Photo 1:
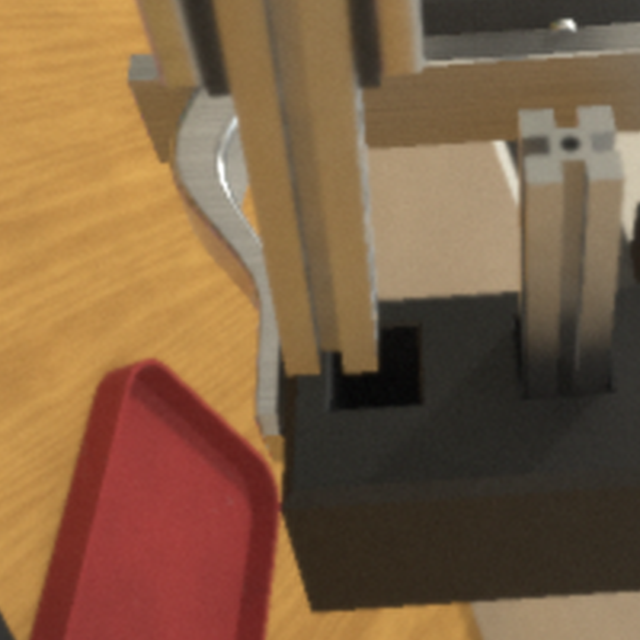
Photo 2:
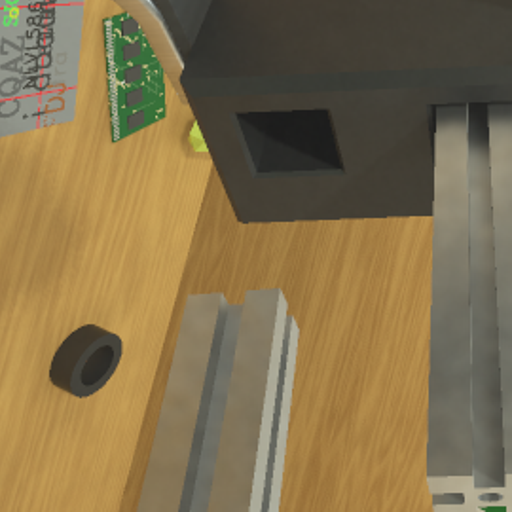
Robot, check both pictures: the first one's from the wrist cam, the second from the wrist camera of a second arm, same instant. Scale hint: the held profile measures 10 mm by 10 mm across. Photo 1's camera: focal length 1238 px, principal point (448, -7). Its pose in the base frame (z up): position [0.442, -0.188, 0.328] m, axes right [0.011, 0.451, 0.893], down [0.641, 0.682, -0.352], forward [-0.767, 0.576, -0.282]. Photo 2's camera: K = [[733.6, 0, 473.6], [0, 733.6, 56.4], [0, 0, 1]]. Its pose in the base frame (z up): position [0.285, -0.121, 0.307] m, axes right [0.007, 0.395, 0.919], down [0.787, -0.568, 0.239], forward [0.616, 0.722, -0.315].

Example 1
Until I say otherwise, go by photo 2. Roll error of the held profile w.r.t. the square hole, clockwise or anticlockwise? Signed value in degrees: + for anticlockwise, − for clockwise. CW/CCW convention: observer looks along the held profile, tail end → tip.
0.1
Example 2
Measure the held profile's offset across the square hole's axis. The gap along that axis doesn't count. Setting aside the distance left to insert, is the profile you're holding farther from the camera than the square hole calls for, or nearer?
Farther
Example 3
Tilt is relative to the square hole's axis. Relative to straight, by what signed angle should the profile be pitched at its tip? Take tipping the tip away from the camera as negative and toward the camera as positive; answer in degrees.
-2.1°
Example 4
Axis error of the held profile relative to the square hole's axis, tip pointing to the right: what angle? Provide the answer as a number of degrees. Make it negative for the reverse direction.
-3.2
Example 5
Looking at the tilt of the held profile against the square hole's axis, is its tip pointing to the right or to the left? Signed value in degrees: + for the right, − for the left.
-3.2
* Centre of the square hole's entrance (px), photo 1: (374, 364)
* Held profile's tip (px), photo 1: (333, 332)
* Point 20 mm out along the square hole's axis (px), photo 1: (360, 274)
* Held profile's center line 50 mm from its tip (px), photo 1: (293, 34)
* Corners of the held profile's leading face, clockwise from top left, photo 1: (290, 294), (377, 290), (377, 371), (286, 375)
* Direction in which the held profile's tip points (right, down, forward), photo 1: [0.00, 0.70, 0.72]
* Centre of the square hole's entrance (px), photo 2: (289, 145)
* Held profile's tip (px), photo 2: (245, 313)
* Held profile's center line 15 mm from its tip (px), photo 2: (221, 457)
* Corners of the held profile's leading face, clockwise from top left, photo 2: (187, 295), (280, 288), (299, 330), (214, 336)
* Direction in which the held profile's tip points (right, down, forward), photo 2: [-0.06, -0.69, 0.72]
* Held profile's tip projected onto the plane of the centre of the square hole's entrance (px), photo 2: (276, 181)
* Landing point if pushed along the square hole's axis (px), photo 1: (349, 416)
